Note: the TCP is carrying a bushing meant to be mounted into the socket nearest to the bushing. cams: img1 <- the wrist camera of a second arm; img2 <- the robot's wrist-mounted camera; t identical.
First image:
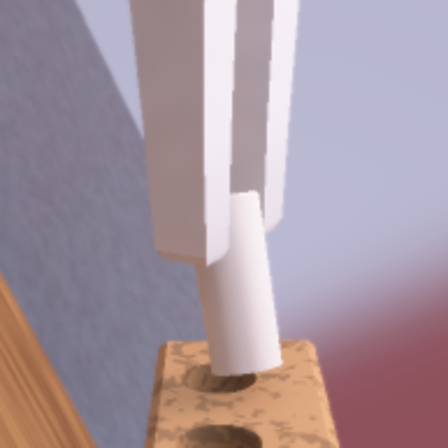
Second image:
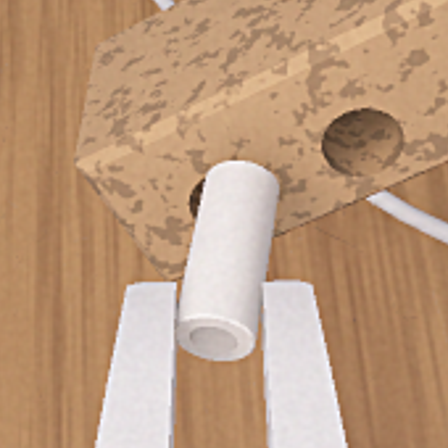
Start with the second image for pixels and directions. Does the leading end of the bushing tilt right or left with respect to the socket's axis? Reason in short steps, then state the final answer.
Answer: Leading end at (242, 185)
20 mm back along its center line: (219, 310)
If it were straight, that would be at (246, 285)
The difference has a component of 28.3 px left
At about 8.29 px/mm, that's 28.3 / 8.29 = 3.4 mm
Its back end leans asin(3.4 / 20) = 10° that way, so its leading end points right
Answer: right

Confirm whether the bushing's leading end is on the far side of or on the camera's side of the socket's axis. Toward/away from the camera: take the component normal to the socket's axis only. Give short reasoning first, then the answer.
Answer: The second image: leading end at (242, 185), socket at (228, 203)
The first image: leading end at (246, 368), socket at (218, 377)
Let g be the gap along the axis, d the offset away from the second image's camera, and s the offset to the right in the second image
s ≈ 1.9 mm
In the second image it looks -2.4 mm out along the axis: 0.61 g + 0.8 d - 0.01 s = -2.4
In the first image it looks 1.3 mm out along the axis: 0.91 g + 0.19 d - 0.37 s = 1.3
Solving: g = 3.4 mm, d = -5.5 mm
Answer: camera's side

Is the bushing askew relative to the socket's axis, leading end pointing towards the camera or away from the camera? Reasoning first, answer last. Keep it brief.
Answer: If it were straight, the bushing would be seen about 36° from end-on
It's seen about 51° from end-on
Its back end leans 51 - 36 = 15° away from the camera, so its leading end points towards the camera
Answer: towards

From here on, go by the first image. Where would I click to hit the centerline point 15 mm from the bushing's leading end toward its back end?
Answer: (231, 263)

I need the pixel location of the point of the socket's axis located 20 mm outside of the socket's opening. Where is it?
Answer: (216, 246)

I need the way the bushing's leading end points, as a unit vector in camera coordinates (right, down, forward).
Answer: [0.14, 0.97, 0.19]

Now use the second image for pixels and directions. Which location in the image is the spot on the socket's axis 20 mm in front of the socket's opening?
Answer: (231, 301)

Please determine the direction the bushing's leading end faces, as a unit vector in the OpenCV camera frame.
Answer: [0.16, -0.72, 0.68]

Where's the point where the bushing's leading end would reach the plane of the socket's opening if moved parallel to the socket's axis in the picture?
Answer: (241, 170)

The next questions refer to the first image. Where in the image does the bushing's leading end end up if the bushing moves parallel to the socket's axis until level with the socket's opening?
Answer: (246, 389)

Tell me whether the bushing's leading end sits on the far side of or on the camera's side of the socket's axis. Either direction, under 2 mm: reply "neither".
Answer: camera's side
